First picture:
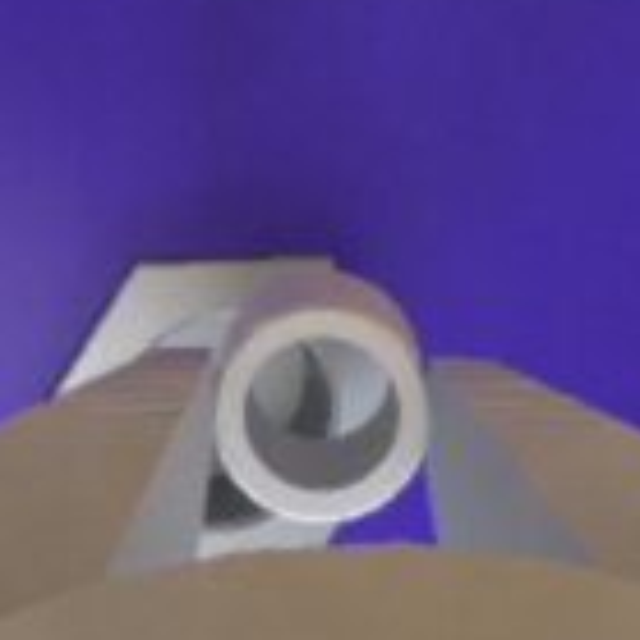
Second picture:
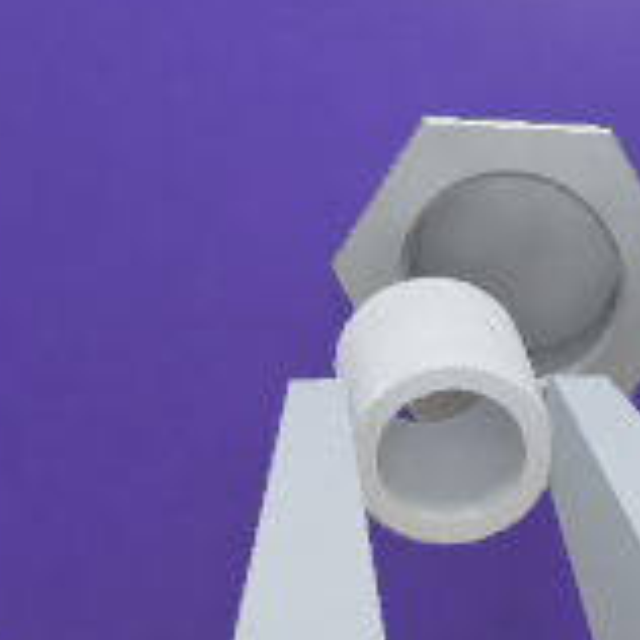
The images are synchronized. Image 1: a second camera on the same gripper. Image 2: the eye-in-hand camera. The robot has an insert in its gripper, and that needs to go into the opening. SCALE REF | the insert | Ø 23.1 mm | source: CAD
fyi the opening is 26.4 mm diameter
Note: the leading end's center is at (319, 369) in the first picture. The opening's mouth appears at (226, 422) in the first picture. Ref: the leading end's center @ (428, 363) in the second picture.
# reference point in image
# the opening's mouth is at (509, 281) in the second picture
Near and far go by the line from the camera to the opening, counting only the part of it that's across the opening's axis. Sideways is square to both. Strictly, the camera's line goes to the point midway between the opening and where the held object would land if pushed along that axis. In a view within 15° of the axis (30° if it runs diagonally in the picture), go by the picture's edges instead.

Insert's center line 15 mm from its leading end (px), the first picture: (321, 401)
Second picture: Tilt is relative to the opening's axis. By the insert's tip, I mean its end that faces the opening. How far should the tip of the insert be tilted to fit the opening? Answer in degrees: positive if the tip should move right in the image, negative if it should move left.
+17°
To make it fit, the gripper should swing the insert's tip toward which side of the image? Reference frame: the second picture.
Right
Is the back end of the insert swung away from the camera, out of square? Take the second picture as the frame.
Yes
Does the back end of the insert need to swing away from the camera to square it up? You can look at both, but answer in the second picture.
No
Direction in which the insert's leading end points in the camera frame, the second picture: [-0.02, -0.25, 0.97]
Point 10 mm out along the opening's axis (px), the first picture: (245, 458)
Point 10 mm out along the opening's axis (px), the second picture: (502, 305)
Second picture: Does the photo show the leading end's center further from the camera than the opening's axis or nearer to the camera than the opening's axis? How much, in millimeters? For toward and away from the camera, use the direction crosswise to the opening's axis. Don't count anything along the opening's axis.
Further, 11.4 mm
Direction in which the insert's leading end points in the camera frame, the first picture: [-0.01, -0.02, 1.00]
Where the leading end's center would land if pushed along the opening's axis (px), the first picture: (303, 346)
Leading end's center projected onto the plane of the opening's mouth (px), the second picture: (436, 344)
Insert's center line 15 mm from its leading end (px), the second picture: (444, 430)
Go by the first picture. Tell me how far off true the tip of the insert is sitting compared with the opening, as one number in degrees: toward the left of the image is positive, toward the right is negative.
-8°
